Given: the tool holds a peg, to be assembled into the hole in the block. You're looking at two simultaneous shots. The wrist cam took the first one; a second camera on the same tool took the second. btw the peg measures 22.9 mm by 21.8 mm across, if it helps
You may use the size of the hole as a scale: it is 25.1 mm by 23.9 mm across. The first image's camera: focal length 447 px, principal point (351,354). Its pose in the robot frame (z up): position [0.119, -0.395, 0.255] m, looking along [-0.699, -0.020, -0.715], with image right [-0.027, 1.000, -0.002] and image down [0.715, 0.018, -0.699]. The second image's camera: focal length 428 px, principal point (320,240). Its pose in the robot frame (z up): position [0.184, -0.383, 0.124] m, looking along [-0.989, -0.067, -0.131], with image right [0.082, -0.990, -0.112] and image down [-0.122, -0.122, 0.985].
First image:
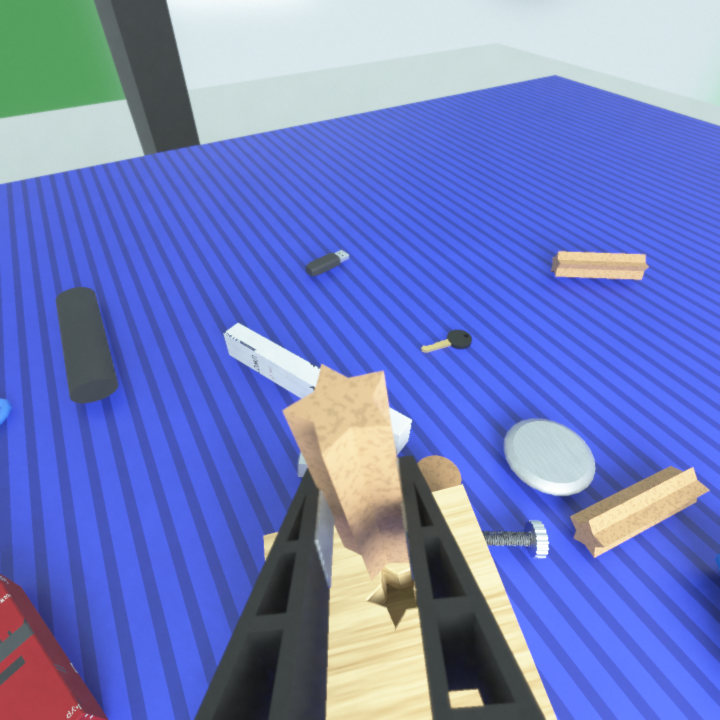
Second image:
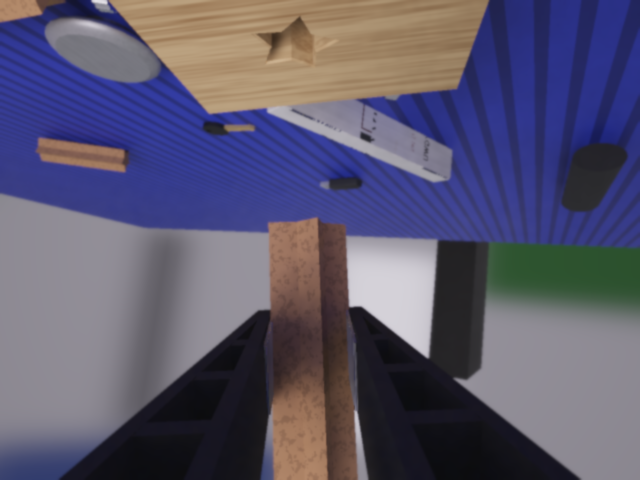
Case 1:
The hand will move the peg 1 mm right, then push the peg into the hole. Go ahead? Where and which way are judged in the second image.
No. That move goes the wrong way. Twist the peg 8 degrees counterclockwise, as seen from its rear end. Move the peg 1 mm left. Then push it straight in.
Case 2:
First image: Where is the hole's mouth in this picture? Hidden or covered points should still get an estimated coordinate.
(396,592)
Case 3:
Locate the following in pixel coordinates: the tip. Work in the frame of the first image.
(379,543)
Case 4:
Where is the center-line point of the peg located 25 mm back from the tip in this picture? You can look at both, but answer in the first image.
(370,512)
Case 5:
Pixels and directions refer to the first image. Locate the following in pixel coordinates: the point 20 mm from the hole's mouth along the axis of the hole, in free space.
(393,577)
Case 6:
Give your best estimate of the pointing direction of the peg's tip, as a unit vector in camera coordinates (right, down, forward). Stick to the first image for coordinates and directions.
[0.15, 0.67, 0.73]
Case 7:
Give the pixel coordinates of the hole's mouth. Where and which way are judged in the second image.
(294,45)
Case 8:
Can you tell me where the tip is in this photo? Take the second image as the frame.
(304,225)
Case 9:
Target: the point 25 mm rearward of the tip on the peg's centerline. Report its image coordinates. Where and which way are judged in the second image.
(307,312)
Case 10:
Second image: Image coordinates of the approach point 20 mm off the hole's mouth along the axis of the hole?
(296,105)
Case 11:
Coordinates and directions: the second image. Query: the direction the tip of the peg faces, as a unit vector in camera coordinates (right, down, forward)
[-0.04, -0.99, 0.15]
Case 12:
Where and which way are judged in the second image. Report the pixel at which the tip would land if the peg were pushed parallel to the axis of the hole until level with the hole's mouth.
(298,45)
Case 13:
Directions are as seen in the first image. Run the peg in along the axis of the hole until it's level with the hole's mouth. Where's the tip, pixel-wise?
(393,592)
